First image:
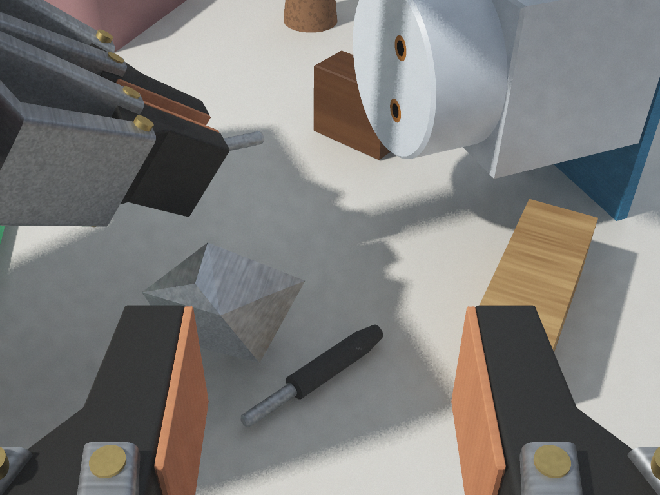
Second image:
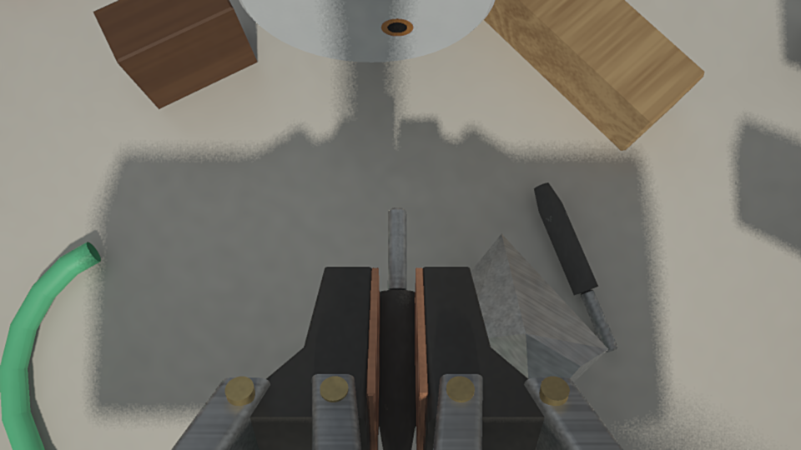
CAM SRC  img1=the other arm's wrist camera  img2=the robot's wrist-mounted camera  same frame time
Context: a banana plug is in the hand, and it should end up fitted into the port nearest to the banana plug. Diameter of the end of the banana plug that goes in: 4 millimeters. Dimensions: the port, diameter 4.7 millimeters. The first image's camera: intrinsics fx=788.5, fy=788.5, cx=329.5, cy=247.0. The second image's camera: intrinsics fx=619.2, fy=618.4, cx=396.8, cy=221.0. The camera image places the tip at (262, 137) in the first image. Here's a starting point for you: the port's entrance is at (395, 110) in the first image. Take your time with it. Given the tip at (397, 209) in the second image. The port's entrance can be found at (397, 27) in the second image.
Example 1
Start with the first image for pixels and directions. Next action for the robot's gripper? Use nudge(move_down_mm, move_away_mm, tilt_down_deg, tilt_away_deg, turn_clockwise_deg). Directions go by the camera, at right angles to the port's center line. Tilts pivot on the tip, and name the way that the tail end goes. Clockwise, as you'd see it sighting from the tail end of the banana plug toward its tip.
nudge(0.3, 0.2, 0, 0, 0)
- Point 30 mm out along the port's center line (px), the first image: (306, 128)
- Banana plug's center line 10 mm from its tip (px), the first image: (230, 143)
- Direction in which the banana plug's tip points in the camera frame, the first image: [0.92, -0.24, 0.30]
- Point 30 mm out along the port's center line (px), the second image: (397, 148)
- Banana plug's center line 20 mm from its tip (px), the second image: (397, 301)
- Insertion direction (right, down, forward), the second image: [0.00, -0.97, 0.24]
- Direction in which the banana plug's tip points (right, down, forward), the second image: [0.00, -0.97, 0.24]
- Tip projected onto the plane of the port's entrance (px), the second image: (397, 26)
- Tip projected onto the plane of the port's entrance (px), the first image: (395, 109)
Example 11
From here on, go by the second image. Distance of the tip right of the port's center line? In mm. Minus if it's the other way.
0
